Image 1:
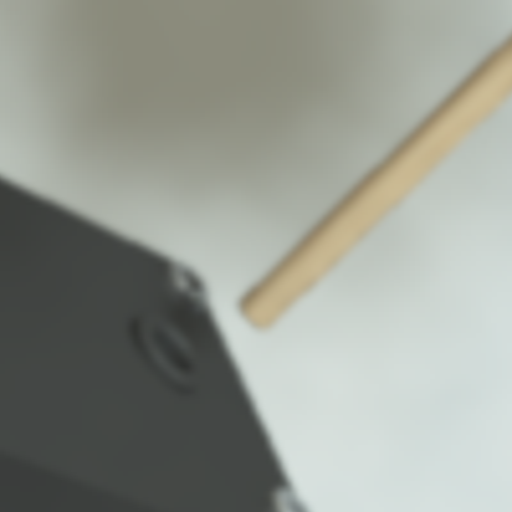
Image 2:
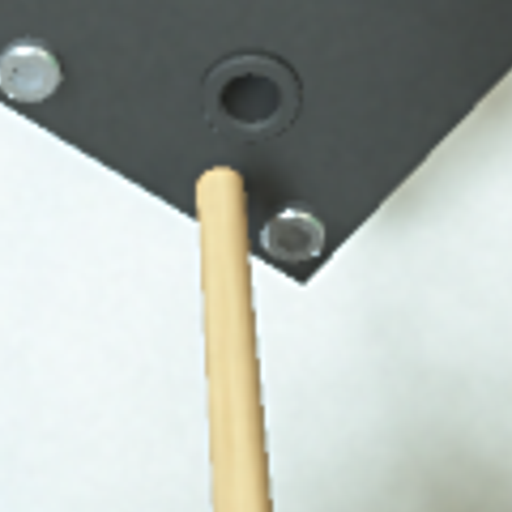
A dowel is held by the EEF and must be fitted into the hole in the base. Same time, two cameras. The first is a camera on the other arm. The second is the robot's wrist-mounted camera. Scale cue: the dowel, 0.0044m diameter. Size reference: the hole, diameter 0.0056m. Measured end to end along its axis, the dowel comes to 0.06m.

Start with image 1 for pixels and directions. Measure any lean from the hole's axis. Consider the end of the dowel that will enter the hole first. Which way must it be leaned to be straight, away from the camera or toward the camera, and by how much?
Away from the camera, 4°
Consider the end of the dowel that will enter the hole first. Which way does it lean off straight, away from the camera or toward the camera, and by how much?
Toward the camera, 4°
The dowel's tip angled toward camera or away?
toward
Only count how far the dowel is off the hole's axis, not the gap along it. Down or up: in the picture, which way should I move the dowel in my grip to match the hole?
up
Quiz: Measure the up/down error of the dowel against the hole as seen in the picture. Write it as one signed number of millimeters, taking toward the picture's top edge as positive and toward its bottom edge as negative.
-2.8 mm
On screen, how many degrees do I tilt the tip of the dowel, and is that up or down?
5°, up
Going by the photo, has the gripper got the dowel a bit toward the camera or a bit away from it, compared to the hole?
A bit away from the camera, 3.3 mm.
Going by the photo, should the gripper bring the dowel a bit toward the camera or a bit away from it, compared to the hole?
A bit toward the camera, 3.3 mm.
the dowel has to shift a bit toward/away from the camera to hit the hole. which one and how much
toward, 3.3 mm
